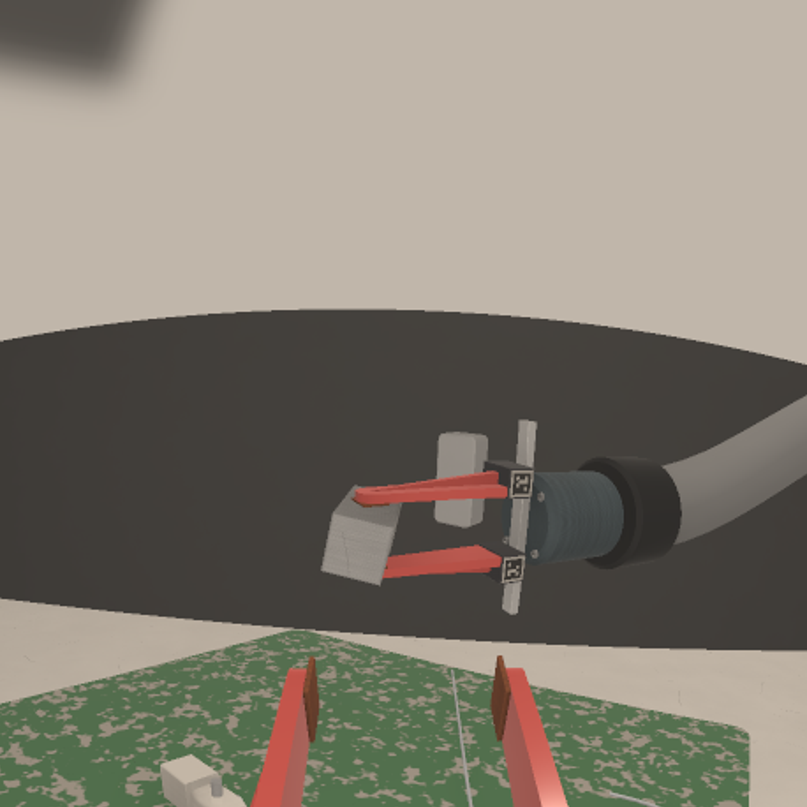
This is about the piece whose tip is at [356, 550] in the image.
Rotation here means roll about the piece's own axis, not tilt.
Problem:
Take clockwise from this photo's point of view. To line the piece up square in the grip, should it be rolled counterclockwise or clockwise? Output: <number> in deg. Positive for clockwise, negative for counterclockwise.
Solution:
-11

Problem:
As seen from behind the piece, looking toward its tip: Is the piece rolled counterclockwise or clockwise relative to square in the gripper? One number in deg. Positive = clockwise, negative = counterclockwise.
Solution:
-11

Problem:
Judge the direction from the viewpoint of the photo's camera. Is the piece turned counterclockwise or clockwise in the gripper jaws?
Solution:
Clockwise

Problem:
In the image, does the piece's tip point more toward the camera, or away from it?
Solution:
Toward
